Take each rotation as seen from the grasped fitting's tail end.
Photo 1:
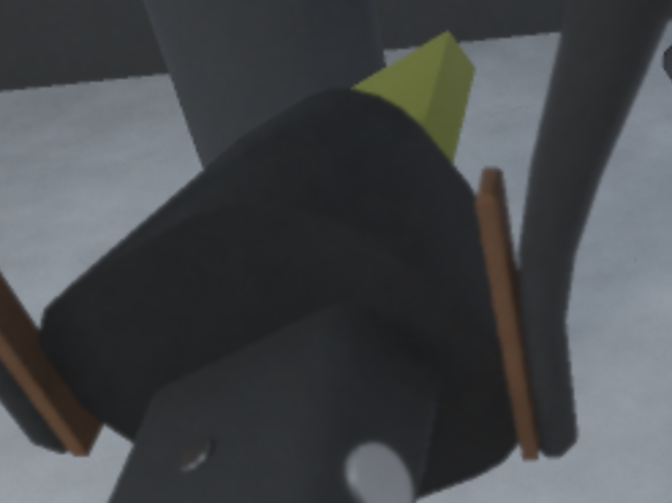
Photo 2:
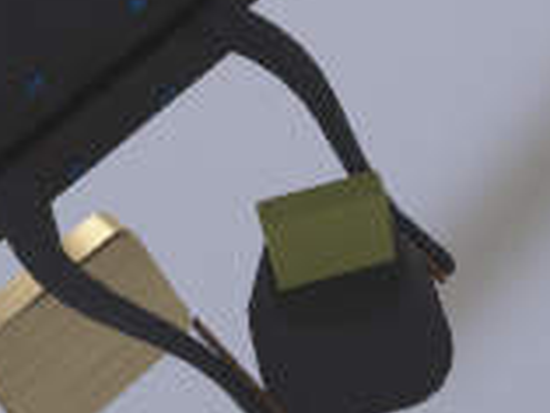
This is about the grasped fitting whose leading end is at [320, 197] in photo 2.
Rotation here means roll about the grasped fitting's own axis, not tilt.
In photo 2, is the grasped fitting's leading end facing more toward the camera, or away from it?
toward
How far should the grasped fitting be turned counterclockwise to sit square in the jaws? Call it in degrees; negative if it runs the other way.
-29
